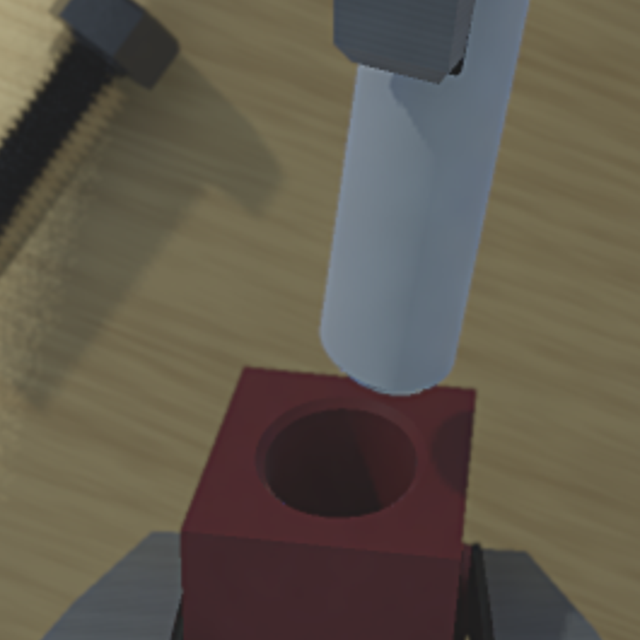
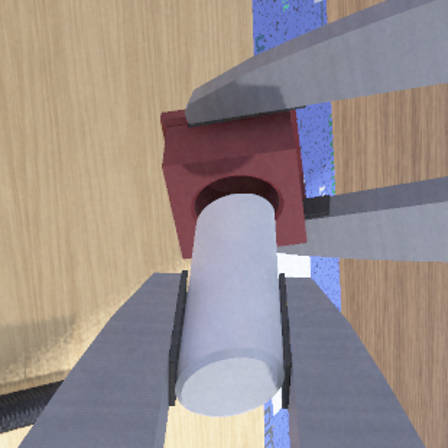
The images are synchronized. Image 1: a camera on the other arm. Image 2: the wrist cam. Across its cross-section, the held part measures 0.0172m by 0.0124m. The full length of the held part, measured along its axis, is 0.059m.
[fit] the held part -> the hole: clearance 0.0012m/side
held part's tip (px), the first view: x=385, y=352
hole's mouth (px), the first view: x=341, y=453
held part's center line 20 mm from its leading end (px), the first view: x=421, y=146
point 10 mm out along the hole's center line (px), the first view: x=345, y=363
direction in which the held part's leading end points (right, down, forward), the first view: [-0.17, 0.82, 0.55]
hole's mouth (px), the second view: x=237, y=206
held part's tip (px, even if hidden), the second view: x=235, y=219
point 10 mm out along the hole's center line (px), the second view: x=237, y=229
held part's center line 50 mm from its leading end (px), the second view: x=230, y=354
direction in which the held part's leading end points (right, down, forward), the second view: [-0.04, -0.47, 0.88]
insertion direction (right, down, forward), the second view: [-0.06, -0.55, 0.83]
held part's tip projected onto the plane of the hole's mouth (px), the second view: x=234, y=192
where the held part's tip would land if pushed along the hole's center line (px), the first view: x=379, y=457
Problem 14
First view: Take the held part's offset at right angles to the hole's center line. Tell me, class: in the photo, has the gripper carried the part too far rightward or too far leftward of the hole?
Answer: It has carried it too far rightward.
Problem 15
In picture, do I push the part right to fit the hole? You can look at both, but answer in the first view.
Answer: No
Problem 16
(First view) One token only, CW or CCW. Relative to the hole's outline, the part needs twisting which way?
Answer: CW
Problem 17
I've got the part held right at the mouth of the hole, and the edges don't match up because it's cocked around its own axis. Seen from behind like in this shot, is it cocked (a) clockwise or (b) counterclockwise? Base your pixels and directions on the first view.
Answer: b
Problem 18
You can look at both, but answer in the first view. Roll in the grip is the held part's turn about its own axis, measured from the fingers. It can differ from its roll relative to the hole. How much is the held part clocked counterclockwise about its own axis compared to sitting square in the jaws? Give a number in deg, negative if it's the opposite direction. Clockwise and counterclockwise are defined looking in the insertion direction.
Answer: 22
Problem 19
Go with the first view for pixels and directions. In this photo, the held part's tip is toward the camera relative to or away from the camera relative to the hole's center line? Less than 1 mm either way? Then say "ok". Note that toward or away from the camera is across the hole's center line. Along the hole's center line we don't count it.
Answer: ok
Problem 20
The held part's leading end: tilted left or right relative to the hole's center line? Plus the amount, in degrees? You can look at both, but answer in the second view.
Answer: right, 1°
